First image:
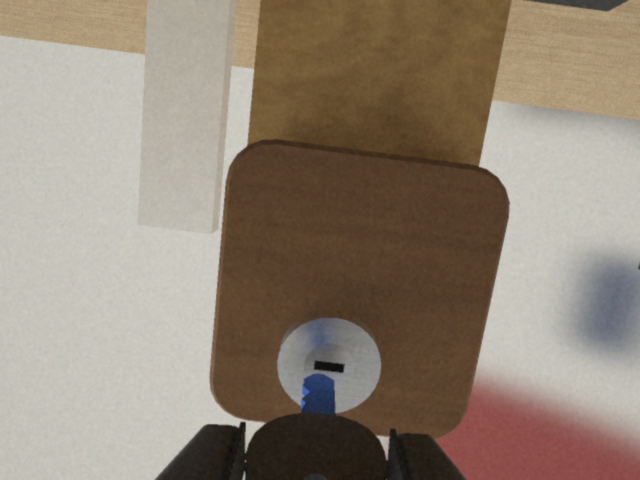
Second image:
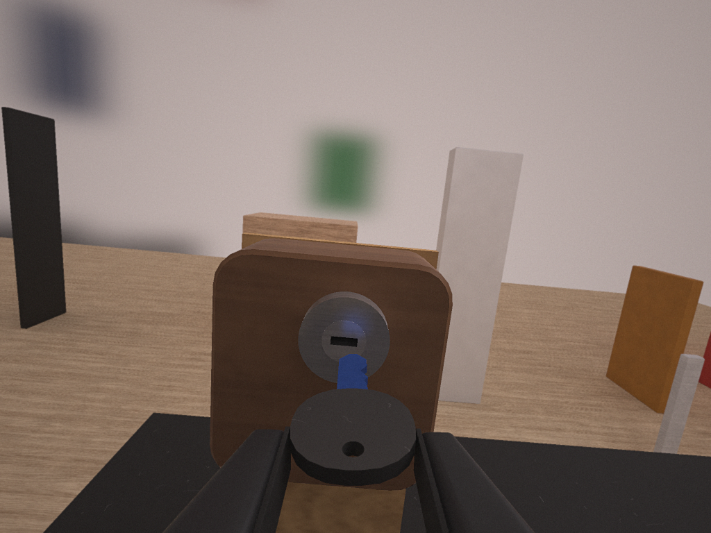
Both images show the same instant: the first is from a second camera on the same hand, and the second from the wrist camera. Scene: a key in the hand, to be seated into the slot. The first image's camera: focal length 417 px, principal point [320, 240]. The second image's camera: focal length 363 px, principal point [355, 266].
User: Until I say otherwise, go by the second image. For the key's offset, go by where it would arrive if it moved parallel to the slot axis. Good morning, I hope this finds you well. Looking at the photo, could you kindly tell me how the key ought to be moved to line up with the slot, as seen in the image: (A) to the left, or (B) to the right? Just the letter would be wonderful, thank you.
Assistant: A
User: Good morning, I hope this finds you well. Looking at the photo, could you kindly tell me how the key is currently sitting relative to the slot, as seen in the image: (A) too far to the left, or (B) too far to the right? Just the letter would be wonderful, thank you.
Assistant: B
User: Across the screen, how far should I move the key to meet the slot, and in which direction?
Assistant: 2.9 mm to the left
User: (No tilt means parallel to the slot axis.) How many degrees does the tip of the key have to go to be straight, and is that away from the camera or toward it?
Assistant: 2°, away from the camera
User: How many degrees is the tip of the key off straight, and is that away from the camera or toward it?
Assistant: 2°, toward the camera
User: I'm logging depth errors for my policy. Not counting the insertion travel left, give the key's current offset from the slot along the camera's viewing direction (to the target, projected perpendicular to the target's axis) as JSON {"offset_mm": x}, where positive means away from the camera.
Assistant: {"offset_mm": 1.2}
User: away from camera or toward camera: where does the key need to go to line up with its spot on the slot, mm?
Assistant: toward camera, 1.2 mm
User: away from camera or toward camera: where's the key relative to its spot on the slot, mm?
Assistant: away from camera, 1.2 mm
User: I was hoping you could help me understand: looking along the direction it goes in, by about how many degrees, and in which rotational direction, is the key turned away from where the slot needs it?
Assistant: 4° counterclockwise
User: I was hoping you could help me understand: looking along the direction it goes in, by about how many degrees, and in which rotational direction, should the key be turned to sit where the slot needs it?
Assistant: 4° clockwise
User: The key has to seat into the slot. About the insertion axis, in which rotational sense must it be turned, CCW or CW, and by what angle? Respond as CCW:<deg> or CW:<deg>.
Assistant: CW:4
